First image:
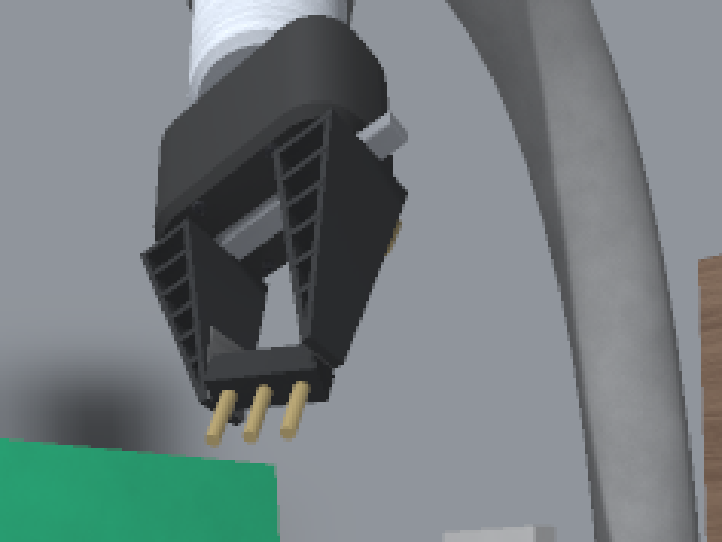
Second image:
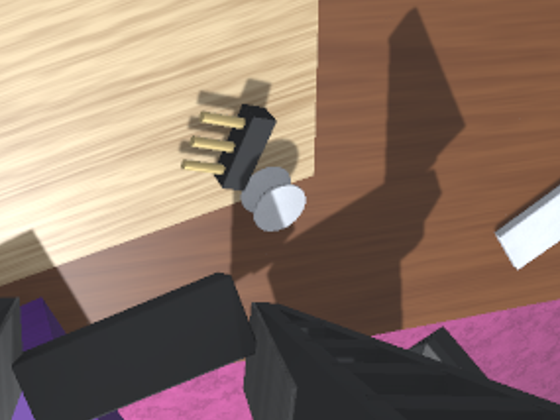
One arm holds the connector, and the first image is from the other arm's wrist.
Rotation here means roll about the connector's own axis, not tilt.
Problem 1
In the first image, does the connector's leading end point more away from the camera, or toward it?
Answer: toward

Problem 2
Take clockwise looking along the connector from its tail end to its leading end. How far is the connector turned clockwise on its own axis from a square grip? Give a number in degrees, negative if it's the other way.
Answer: -23
